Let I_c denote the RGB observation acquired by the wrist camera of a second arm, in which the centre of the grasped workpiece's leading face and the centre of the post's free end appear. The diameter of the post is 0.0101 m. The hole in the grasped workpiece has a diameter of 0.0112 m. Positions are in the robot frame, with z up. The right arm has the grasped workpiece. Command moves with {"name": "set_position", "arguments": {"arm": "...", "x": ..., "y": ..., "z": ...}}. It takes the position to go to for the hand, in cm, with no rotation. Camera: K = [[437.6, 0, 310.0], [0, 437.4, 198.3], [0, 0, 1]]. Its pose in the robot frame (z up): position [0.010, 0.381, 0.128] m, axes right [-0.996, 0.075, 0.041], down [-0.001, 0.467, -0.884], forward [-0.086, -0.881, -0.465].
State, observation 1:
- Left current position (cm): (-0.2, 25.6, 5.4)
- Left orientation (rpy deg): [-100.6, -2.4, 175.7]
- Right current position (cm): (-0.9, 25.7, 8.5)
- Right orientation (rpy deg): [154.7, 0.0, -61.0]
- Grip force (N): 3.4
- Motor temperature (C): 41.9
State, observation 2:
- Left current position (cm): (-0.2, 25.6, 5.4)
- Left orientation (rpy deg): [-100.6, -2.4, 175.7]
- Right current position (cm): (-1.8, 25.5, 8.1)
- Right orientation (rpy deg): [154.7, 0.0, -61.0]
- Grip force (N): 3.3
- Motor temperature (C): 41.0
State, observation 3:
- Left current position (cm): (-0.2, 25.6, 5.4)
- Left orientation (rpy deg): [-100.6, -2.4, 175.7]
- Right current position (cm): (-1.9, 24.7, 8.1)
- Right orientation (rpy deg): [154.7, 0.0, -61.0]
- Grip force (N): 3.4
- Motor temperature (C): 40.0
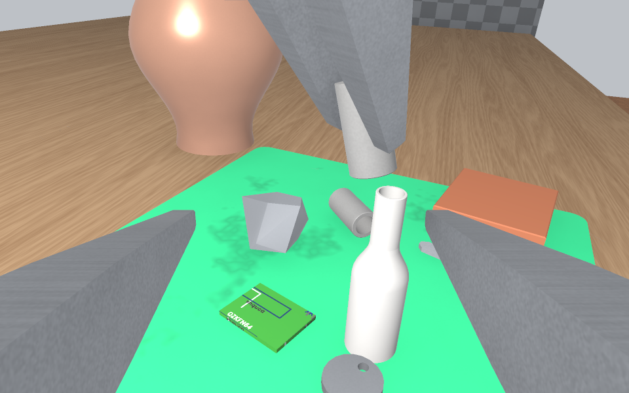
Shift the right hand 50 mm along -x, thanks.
{"name": "set_position", "arguments": {"arm": "right", "x": -6.9, "y": 24.7, "z": 8.1}}
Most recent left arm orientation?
[-100.6, -2.4, 175.7]
